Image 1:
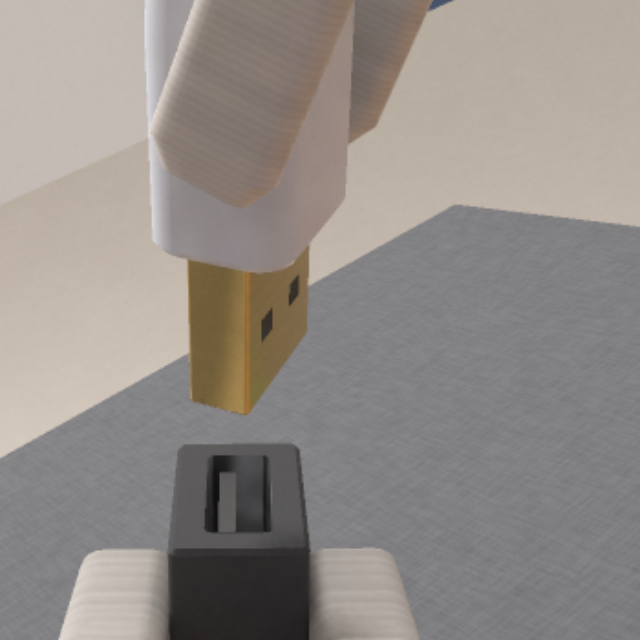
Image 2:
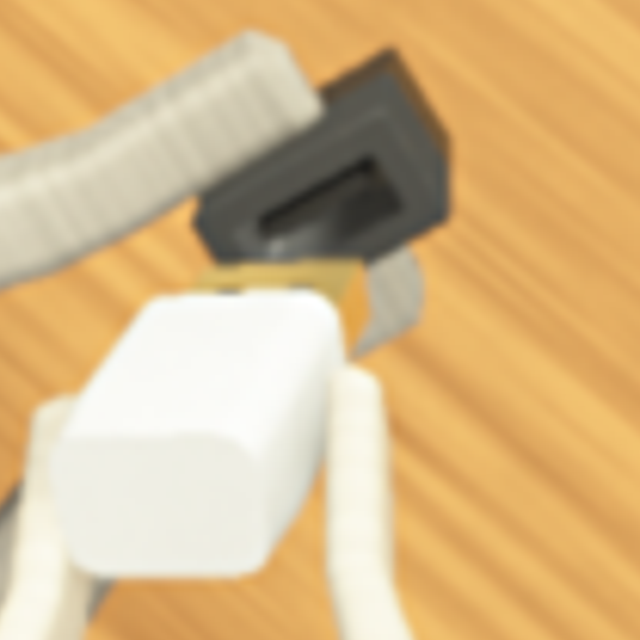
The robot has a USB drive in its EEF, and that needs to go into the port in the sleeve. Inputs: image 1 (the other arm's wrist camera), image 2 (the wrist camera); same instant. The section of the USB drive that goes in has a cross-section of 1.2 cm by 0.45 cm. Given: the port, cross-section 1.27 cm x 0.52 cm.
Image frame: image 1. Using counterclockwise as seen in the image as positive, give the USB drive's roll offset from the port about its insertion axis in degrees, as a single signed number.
-23.3

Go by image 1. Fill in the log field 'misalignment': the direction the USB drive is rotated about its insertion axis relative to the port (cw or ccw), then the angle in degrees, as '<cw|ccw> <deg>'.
cw 23.3

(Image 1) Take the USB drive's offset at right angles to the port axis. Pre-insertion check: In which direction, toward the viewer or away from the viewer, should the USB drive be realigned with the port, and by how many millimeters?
Away from the viewer, 2.4 mm

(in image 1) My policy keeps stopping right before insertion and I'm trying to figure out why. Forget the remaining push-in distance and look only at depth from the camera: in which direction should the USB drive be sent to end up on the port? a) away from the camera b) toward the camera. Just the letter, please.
a

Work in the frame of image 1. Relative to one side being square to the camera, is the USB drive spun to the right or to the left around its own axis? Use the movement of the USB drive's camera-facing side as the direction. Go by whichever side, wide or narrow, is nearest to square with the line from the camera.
left

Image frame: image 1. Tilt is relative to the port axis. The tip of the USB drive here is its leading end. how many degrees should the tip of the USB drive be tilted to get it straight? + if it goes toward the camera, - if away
+11.3°

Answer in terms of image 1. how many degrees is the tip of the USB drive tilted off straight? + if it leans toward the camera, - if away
-11.3°

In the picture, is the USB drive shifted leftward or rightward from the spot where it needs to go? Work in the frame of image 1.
It's shifted rightward.

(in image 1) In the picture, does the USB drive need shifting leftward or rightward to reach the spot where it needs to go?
It needs shifting leftward.

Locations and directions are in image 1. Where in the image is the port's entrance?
x=238, y=491

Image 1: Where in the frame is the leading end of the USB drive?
x=251, y=366

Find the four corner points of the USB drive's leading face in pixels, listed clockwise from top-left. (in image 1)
x=254, y=321, x=307, y=333, x=247, y=418, x=189, y=403

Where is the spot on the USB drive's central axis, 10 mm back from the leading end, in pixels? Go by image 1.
x=251, y=247

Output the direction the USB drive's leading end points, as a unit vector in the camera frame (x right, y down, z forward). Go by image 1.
[-0.01, 0.86, 0.50]

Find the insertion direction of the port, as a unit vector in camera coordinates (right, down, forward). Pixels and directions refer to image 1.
[0.00, 0.95, 0.32]

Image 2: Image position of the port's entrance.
x=318, y=220

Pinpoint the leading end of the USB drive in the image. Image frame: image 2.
x=287, y=291

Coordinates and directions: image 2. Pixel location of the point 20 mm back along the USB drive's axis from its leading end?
x=214, y=411

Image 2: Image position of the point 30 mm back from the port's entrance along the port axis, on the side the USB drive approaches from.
x=290, y=347

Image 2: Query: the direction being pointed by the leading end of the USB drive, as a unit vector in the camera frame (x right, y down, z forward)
[0.31, -0.33, 0.89]

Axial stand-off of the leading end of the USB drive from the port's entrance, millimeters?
11.6 mm

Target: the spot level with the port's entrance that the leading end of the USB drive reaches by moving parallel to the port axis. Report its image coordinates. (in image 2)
x=298, y=245

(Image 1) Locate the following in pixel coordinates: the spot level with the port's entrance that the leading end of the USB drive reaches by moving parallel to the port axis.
x=251, y=506

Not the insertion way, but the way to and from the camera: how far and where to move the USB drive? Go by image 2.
2.4 mm closer to the camera

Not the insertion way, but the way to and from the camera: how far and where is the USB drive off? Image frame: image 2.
2.4 mm too far from the camera
